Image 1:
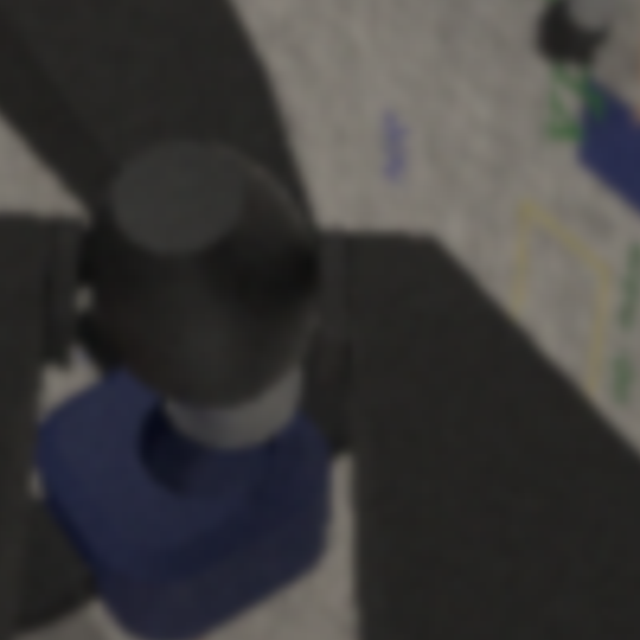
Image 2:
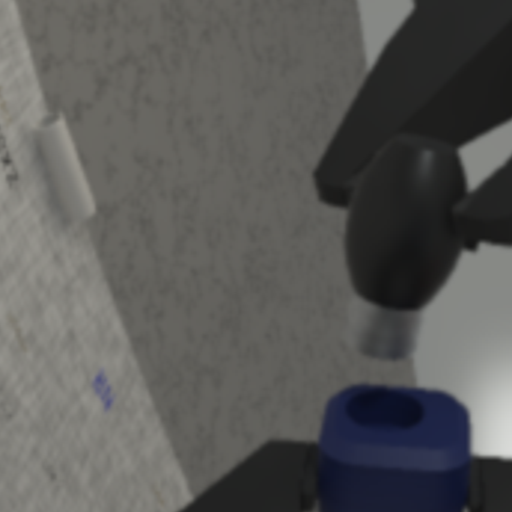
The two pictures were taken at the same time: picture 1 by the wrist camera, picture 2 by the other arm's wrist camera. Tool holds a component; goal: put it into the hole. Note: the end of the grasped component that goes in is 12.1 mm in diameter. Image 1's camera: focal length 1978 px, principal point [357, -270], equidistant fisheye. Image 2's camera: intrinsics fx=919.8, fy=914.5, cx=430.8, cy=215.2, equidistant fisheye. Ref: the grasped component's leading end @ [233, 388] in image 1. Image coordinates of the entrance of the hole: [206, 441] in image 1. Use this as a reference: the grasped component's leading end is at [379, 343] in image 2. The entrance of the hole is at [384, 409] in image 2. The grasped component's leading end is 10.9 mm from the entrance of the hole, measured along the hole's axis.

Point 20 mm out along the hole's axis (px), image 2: [392, 299]
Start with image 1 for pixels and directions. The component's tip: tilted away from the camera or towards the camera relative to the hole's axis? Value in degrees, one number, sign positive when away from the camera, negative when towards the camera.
7
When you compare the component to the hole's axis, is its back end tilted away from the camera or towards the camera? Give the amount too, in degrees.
7 degrees towards
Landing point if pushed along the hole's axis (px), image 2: [375, 401]
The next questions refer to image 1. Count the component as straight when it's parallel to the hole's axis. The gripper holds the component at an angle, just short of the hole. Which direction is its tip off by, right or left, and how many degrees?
Right, 6 degrees
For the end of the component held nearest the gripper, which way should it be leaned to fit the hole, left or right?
right
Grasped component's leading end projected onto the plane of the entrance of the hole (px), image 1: [237, 451]
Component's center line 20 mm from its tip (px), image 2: [406, 227]
